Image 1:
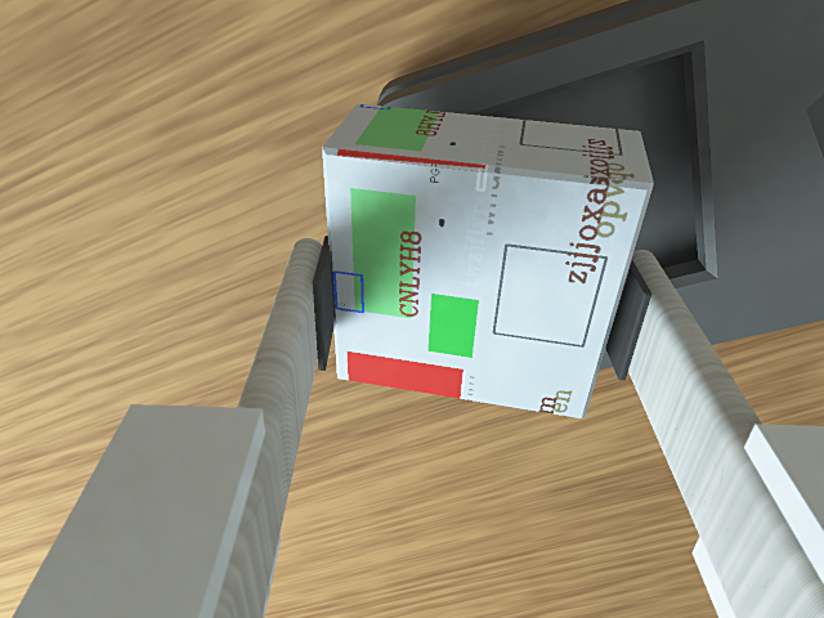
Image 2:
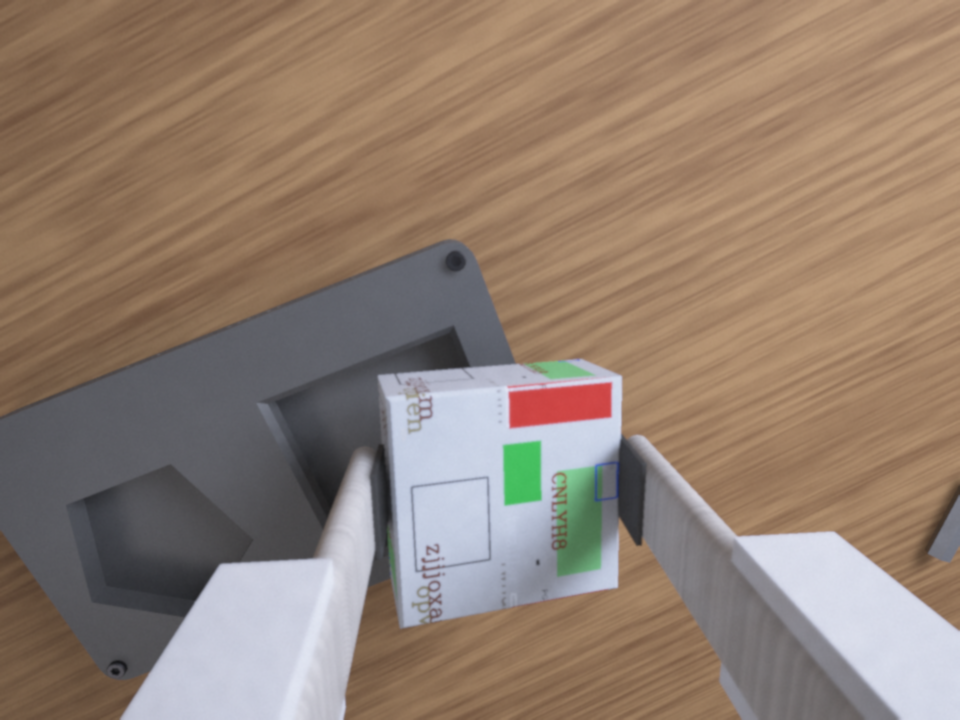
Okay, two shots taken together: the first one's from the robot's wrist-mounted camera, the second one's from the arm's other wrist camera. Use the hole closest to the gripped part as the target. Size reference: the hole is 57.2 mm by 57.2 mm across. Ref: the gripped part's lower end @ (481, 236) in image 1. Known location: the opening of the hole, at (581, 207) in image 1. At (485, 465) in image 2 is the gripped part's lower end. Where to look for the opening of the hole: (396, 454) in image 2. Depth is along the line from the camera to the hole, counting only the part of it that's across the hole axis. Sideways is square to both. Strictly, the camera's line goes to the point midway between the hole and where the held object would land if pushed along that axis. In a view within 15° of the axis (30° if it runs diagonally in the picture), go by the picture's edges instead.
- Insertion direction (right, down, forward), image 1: [0.02, -0.56, 0.83]

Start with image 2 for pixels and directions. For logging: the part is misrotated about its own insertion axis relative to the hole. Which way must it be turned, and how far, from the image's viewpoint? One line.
counterclockwise 20 degrees

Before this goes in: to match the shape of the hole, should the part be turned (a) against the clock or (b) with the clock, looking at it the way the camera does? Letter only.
a
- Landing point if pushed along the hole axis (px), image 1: (477, 210)
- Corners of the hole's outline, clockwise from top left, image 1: (437, 132), (695, 52), (709, 274), (496, 326)
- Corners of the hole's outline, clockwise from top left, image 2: (265, 406), (449, 333), (517, 499), (348, 564)

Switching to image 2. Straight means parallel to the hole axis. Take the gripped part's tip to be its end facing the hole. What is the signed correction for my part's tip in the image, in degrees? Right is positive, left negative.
10°

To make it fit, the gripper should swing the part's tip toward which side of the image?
Right
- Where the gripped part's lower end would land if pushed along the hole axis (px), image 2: (481, 444)
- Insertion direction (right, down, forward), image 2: [-0.08, -0.25, 0.96]
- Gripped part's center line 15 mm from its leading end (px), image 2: (501, 486)
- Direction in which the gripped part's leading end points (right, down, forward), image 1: [0.20, -0.59, 0.78]
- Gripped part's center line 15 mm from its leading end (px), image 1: (473, 272)

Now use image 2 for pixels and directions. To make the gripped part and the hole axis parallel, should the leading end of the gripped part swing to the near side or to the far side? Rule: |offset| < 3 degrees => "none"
Near side

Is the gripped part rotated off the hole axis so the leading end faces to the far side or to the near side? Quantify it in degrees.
Far side, 4 degrees
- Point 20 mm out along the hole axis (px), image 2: (392, 485)

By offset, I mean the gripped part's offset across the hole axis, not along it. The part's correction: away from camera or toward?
Away from the camera.
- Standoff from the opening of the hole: 14.3 mm

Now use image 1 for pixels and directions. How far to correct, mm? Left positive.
-24.2 mm

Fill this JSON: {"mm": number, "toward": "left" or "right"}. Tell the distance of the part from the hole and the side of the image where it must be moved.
{"mm": 24.2, "toward": "right"}
